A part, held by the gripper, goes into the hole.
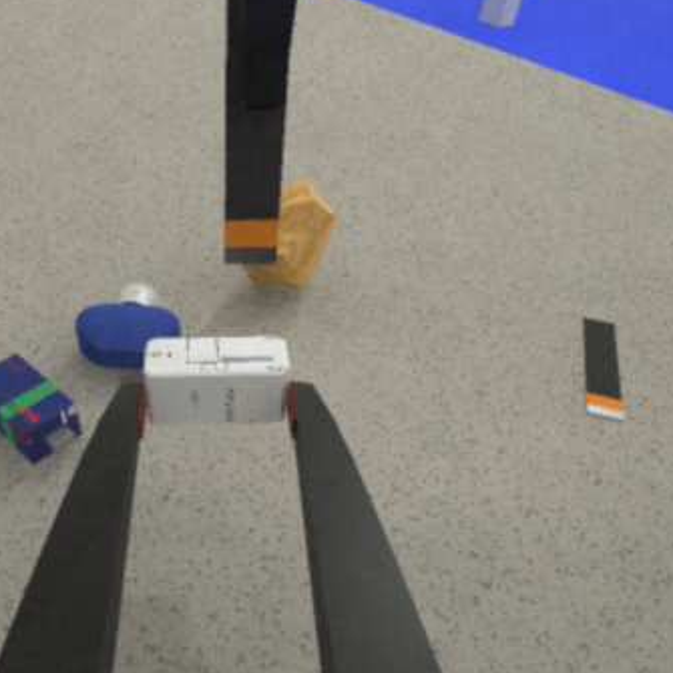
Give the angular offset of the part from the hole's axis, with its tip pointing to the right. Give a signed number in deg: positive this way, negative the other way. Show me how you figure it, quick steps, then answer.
Tip at (250, 262)
30 mm back along its center line: (255, 120)
If it were straight, that would be at (255, 120)
The difference has a component of 0.0 px to the left
At about 5.23 px/mm, that's 0.0 / 5.23 = 0.0 mm
Its tail end leans asin(0.0 / 30) = 0° that way
So: 0
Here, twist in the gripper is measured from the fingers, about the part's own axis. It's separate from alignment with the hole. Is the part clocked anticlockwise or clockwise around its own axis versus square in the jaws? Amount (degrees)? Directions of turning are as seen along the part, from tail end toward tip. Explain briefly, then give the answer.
Across its tip, its midline runs from (224, 263) to (276, 262)
Square in the fingers, that would run from (224, 263) to (276, 262)
So it's rolled about 0°
So: 0°
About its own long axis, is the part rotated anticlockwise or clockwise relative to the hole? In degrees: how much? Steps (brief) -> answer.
Across its tip, its midline runs from (224, 263) to (276, 262)
Matched to the hole, that would run from (224, 263) to (276, 262)
So it's rolled about 0°
So: 0°
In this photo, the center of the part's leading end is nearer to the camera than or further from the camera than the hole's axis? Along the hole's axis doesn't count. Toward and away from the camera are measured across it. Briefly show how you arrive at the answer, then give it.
Tip at (250, 262), hole at (246, 358)
Gap along the axis ≈ 24.4 mm
Pushed straight in, it lands at (246, 352)
Its miss has a component of 5.9 px further from the camera
Scale that way ≈ 2.39 px/mm
Offset = 5.9 / 2.39 = 2.5 mm
So: Further
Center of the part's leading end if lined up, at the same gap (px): (250, 268)
